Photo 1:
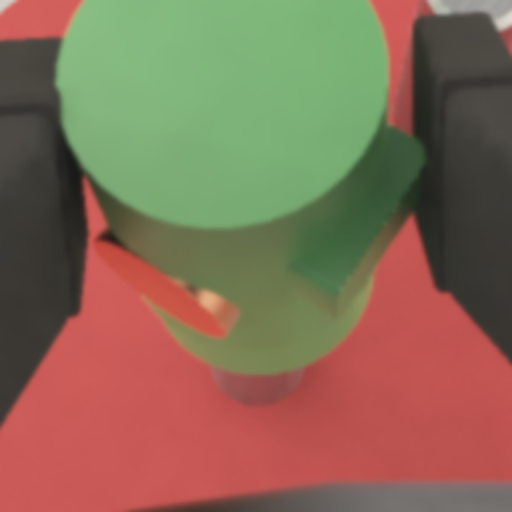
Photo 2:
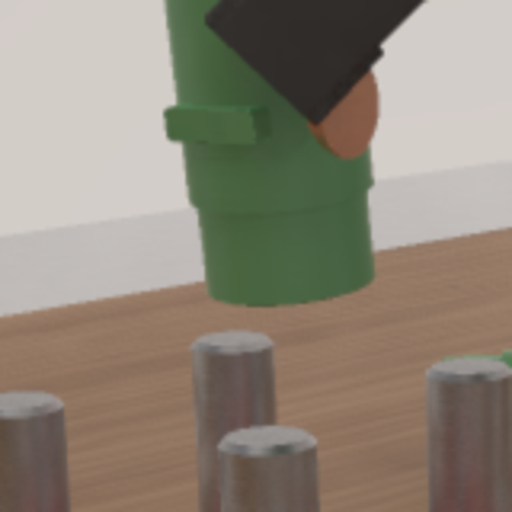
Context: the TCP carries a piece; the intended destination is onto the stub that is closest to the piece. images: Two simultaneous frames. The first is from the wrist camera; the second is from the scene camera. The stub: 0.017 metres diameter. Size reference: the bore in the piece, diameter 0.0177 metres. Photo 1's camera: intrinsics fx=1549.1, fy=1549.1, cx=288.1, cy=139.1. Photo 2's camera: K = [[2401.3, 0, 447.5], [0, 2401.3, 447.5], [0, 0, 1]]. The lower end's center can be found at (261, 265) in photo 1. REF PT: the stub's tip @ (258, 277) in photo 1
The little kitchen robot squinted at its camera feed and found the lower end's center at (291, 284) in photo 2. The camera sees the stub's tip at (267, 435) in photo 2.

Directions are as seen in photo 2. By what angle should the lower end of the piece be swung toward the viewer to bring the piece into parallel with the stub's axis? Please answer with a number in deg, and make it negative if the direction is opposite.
4

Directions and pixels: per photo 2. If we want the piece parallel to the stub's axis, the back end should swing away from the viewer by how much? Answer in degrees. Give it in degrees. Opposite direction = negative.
4

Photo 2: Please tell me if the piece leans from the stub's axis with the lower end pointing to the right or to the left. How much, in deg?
Right, 4 degrees

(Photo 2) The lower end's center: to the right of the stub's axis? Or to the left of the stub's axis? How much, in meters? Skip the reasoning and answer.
Right, 0.005 m

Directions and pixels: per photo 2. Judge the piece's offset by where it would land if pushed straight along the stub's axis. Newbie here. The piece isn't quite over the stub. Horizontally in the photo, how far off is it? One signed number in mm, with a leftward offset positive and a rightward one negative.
-5 mm
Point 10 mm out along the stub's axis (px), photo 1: (259, 258)
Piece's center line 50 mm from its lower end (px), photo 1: (227, 98)
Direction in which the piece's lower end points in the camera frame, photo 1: [0.05, 0.40, 0.92]
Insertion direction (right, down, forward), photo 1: [-0.02, 0.34, 0.94]
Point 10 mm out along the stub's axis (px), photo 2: (264, 378)
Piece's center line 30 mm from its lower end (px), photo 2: (272, 108)
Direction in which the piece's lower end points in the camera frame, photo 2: [0.09, 0.95, 0.31]
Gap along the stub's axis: 0.026 m
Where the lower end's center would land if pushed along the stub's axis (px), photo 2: (297, 434)
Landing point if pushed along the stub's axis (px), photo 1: (260, 313)

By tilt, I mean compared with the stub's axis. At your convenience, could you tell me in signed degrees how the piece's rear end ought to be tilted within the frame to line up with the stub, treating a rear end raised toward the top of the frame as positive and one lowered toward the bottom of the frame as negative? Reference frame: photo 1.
-4°

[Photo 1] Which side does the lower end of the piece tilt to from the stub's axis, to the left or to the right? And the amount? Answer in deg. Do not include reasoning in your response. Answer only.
Right, 4 degrees
